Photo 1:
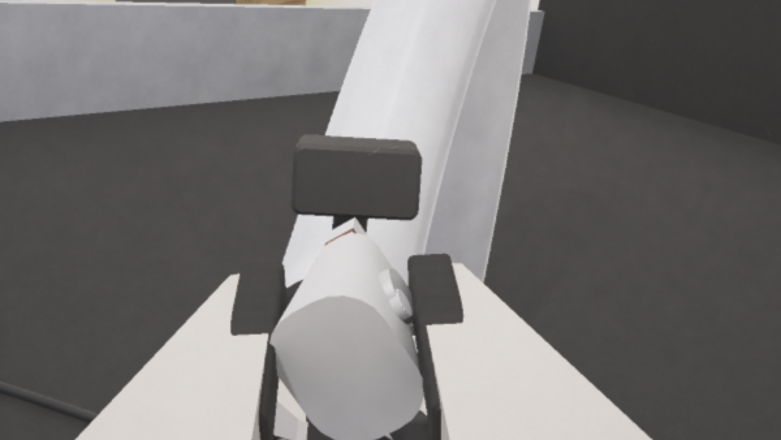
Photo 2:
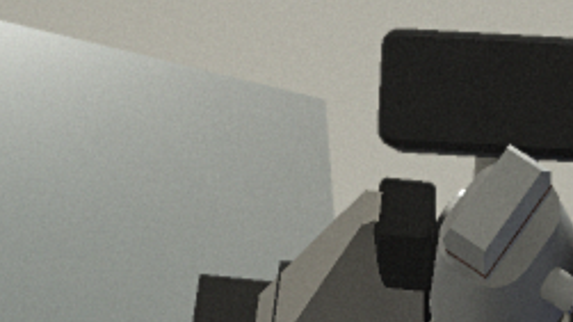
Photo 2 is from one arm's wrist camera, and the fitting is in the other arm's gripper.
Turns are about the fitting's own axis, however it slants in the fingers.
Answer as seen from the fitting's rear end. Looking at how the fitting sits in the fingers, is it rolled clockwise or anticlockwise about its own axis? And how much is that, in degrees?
anticlockwise, 29°
